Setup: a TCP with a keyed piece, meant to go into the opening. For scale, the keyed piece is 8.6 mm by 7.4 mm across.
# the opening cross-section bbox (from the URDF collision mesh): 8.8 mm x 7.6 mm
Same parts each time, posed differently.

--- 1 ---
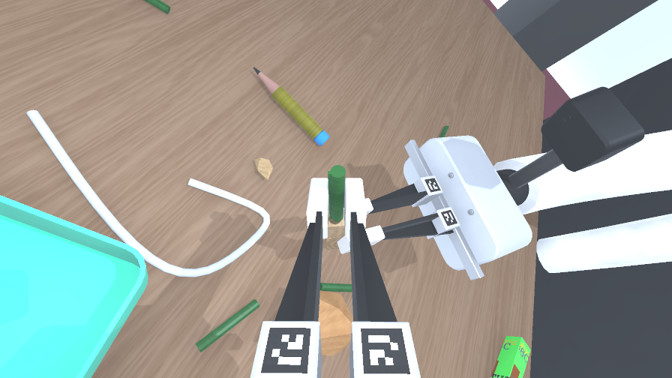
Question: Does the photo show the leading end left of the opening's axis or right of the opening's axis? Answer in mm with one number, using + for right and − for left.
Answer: +1.6
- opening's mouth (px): (334, 218)
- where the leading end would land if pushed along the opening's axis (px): (337, 217)
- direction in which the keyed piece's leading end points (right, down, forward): [0.00, 0.52, 0.85]

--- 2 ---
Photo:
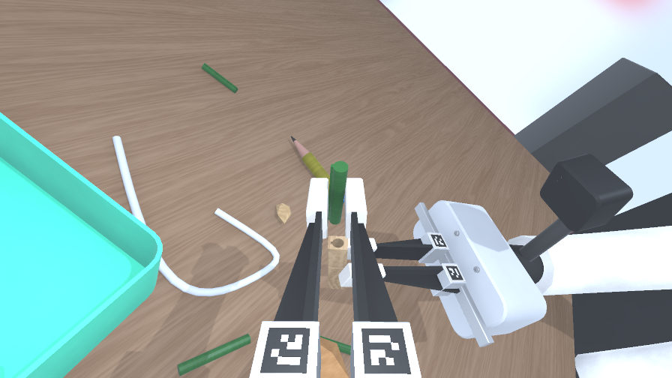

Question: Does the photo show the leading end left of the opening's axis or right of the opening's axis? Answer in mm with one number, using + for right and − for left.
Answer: -2.3
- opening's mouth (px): (338, 242)
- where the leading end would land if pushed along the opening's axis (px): (334, 242)
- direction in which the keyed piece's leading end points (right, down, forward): [-0.06, 0.60, 0.79]

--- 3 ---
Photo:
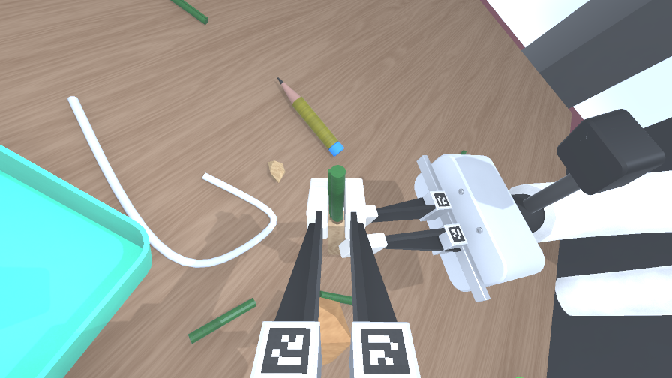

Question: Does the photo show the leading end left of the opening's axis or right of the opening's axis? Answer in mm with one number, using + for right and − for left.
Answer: 0.0
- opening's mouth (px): (337, 218)
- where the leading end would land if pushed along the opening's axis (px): (337, 218)
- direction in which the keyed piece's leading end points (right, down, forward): [0.00, 0.52, 0.85]

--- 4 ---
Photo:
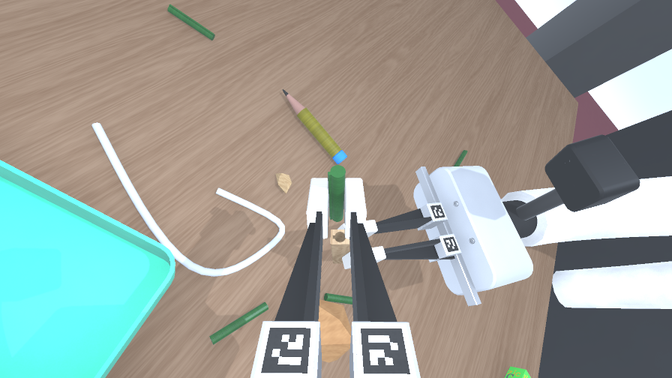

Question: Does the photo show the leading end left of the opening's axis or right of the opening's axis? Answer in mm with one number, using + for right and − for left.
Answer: -1.2
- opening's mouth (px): (340, 236)
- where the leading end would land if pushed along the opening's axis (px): (338, 231)
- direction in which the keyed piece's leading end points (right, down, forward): [0.00, 0.52, 0.85]

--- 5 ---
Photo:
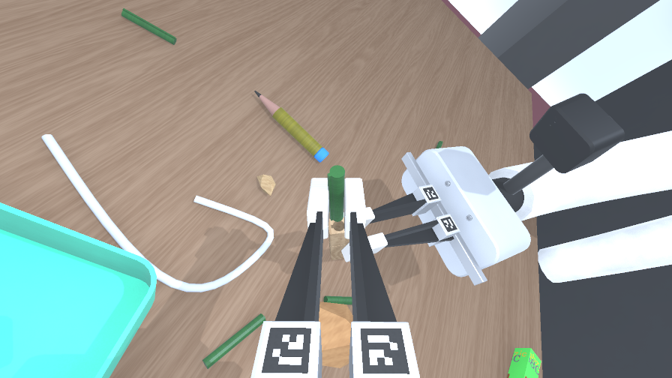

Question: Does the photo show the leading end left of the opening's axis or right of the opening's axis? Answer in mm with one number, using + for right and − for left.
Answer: -0.9
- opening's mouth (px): (338, 225)
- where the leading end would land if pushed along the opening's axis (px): (337, 223)
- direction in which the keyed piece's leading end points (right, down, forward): [0.01, 0.52, 0.85]

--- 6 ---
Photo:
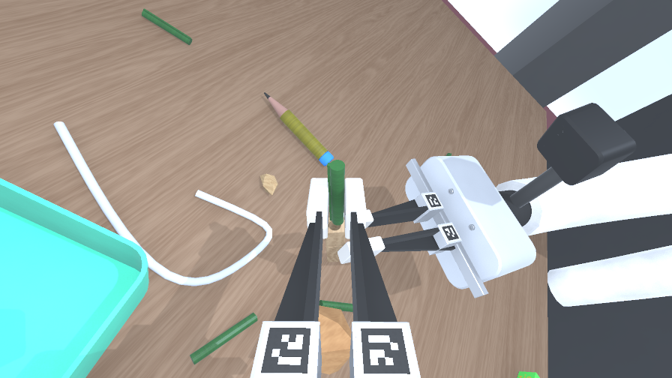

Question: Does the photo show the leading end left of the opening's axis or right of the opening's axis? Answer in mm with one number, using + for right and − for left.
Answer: +2.0
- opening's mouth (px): (334, 224)
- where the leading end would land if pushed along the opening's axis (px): (337, 226)
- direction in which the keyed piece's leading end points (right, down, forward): [0.01, 0.63, 0.78]

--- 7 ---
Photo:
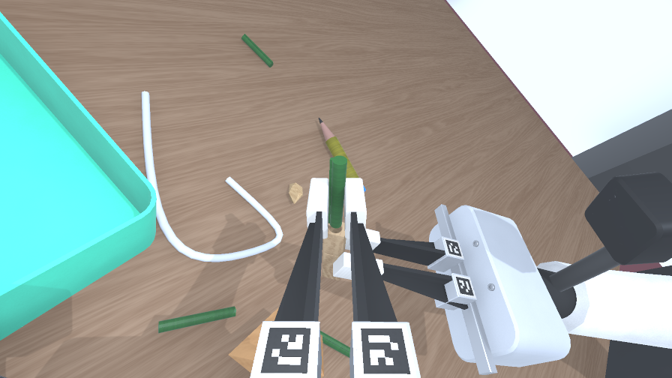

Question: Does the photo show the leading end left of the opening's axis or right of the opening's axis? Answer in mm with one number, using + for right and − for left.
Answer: 0.0
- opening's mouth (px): (335, 227)
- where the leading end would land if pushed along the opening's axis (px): (335, 227)
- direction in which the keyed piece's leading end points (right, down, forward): [-0.04, 0.72, 0.70]

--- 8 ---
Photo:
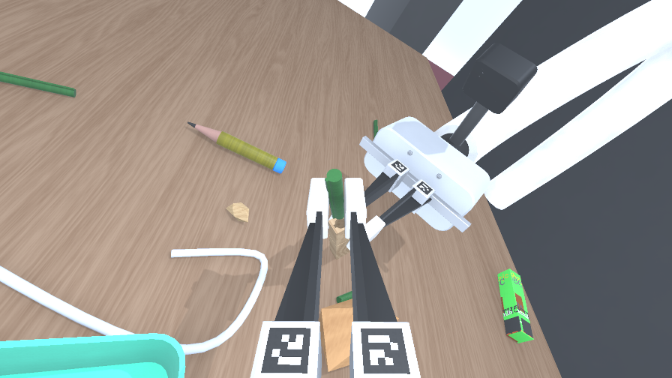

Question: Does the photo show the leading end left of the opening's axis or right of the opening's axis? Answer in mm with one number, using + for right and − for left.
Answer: -1.1
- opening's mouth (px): (340, 222)
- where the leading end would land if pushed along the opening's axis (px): (339, 221)
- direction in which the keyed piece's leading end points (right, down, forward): [0.06, 0.45, 0.89]
